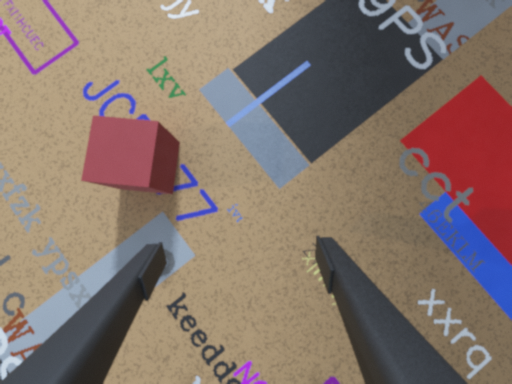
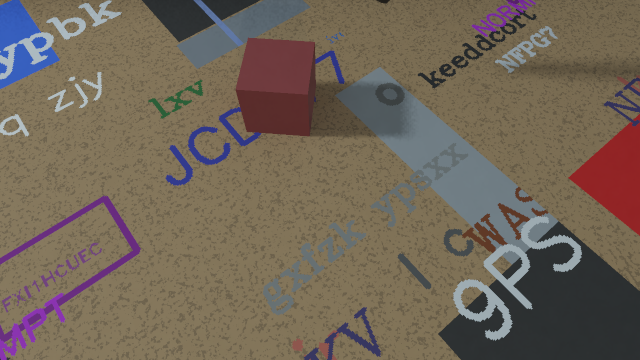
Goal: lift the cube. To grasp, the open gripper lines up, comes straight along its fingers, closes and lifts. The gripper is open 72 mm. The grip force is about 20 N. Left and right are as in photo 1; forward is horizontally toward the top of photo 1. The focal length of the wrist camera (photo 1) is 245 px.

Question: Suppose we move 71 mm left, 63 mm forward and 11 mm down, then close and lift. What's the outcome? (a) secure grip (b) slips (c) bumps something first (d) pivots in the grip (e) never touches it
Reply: e

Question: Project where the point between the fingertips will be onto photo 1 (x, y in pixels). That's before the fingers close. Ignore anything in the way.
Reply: [115, 131]

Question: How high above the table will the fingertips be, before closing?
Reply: 47 mm

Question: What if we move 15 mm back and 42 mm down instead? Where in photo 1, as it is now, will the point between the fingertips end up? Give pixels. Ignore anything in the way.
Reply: [244, 265]

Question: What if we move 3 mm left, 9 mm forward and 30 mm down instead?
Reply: [238, 228]

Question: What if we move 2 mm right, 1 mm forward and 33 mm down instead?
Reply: [247, 241]

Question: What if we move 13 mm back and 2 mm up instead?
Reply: [239, 278]

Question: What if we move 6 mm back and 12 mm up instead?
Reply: [238, 265]

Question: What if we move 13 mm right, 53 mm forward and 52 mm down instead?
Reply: [264, 165]

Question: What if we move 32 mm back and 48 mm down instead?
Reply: [245, 291]

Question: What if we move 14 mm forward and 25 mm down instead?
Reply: [243, 219]
